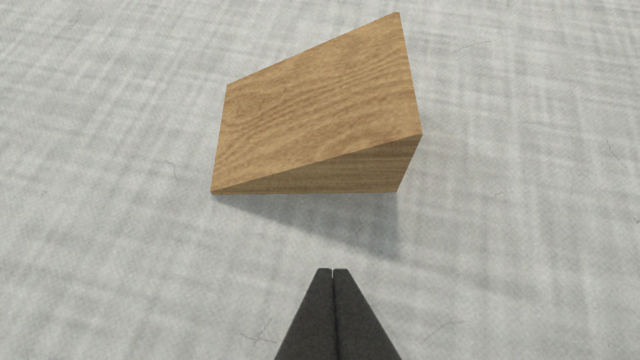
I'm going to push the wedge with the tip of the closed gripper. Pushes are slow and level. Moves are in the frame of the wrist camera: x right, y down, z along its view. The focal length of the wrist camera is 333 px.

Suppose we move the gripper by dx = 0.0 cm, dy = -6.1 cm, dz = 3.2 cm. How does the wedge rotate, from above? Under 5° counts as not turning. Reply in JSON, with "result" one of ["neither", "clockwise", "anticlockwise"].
{"result": "neither"}

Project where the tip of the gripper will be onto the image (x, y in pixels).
(328, 115)

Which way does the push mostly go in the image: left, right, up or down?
up

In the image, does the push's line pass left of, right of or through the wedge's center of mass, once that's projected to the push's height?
Through it
